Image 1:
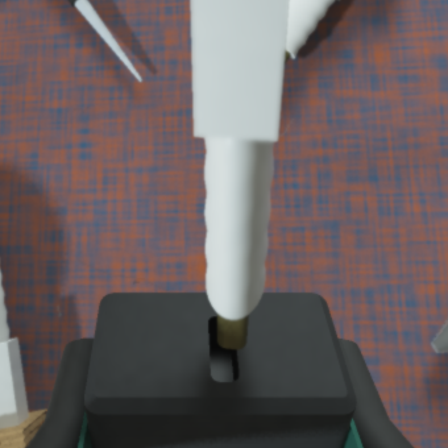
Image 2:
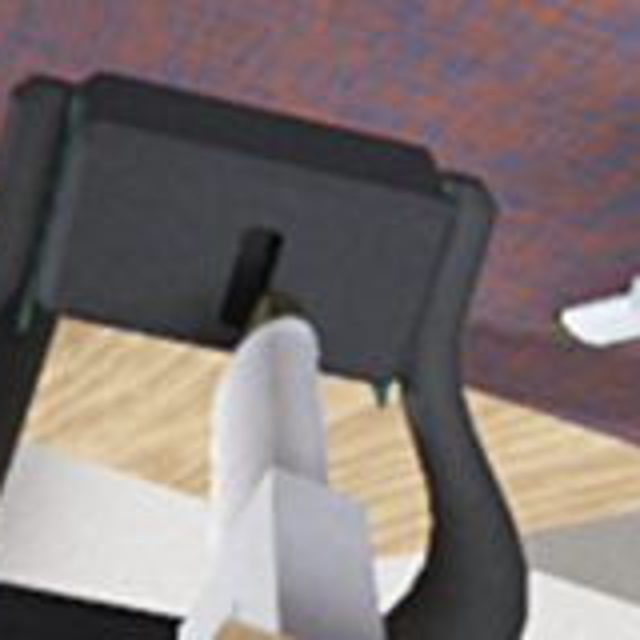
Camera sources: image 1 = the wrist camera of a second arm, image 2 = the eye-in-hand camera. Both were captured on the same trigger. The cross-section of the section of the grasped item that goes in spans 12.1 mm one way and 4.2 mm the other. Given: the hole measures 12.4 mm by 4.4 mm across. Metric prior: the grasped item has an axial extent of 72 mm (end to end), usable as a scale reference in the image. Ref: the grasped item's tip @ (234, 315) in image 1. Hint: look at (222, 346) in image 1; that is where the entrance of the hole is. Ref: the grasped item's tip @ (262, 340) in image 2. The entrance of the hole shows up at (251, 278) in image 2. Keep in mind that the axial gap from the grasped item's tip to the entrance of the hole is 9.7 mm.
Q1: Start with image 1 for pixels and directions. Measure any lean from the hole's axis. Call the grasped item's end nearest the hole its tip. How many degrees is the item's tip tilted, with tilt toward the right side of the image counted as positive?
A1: 2°
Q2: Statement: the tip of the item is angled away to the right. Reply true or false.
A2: true
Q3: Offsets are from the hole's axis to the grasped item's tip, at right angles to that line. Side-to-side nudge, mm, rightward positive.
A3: -1 mm
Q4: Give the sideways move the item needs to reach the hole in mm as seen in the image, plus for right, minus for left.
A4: -1 mm
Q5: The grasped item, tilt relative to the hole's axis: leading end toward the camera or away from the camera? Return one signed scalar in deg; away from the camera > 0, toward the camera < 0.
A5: 0
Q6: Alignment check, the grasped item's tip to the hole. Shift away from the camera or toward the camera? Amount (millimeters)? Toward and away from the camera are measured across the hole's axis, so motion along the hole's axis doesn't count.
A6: Away, 2 mm
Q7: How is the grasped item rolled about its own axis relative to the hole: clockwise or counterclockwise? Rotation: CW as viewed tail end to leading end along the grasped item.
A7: Clockwise
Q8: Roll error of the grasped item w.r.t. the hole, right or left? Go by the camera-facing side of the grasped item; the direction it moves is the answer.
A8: Left
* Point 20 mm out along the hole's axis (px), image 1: (229, 257)
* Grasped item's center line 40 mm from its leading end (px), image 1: (242, 69)
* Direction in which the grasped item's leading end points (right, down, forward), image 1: [0.04, 0.84, 0.54]
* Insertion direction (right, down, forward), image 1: [0.00, 0.84, 0.54]
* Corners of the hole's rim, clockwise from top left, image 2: (246, 223), (287, 232), (255, 332), (216, 324)
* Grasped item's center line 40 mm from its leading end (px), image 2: (272, 596)
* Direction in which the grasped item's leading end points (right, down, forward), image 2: [0.02, -0.39, 0.92]
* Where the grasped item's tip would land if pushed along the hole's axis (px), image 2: (257, 295)
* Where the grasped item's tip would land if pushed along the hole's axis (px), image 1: (231, 356)
